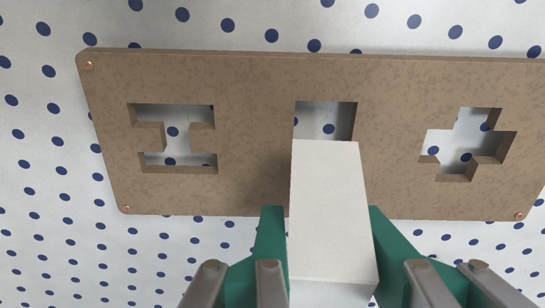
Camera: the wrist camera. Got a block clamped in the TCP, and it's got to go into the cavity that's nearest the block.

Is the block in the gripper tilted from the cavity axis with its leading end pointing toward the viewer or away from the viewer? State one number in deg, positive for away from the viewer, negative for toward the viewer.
-10.8
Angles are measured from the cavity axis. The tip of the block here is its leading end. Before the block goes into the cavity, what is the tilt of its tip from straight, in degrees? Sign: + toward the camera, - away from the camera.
+10.8°
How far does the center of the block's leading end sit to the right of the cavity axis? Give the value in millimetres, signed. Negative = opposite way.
-3.6
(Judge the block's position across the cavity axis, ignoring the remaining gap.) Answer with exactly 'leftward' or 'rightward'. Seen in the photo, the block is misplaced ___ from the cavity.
leftward
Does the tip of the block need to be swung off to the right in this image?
No.
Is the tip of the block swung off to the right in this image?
Yes.
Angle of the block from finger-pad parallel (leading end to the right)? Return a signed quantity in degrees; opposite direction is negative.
4.1
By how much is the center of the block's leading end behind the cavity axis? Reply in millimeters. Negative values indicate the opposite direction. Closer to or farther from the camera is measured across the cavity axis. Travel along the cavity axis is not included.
7.0
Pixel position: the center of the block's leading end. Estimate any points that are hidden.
[320, 174]
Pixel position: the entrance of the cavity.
[321, 144]
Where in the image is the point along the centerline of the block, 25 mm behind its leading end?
[321, 220]
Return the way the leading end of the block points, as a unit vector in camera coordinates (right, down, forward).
[0.07, -0.71, 0.70]
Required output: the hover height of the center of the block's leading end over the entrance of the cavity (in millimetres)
13.8 mm
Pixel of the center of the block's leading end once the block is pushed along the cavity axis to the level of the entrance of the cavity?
[316, 157]
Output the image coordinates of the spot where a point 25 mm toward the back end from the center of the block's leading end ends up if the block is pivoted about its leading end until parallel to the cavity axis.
[327, 211]
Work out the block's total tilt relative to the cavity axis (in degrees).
12.8°
